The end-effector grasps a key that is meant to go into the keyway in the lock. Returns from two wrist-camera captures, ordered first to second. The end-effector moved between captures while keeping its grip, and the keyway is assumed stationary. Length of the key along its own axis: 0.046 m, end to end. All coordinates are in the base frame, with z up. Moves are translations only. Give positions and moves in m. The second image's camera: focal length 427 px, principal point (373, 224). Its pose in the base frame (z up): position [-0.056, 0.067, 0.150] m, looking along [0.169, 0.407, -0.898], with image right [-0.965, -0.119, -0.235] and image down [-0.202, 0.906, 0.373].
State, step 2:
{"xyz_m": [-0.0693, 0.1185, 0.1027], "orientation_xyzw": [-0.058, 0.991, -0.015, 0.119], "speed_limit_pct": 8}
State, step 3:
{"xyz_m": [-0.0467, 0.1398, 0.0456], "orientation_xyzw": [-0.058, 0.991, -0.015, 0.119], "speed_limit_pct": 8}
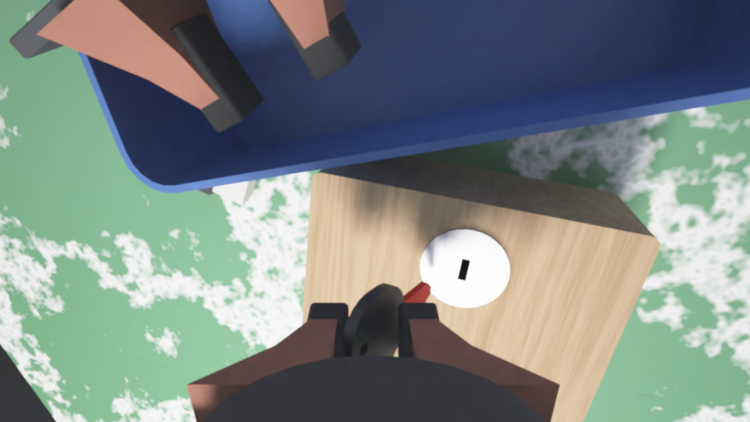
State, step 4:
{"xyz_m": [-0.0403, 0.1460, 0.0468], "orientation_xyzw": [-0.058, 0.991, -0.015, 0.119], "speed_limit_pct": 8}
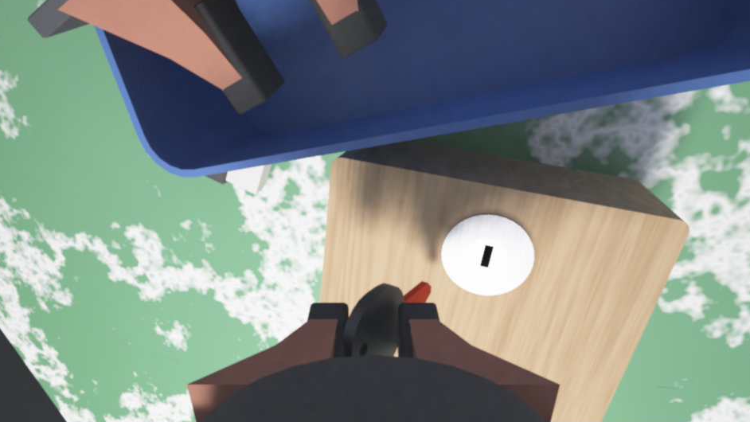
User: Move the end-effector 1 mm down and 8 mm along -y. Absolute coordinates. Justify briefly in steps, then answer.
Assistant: Now at [-0.0403, 0.1460, 0.0468]
Move by [0.0000, -0.0080, -0.0010]
x: -0.0403 + 0.0000 = -0.0403
y: 0.1460 - 0.0080 = 0.1380
z: 0.0468 - 0.0010 = 0.0458
Answer: [-0.0403, 0.1380, 0.0458]
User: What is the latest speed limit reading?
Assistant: 8%
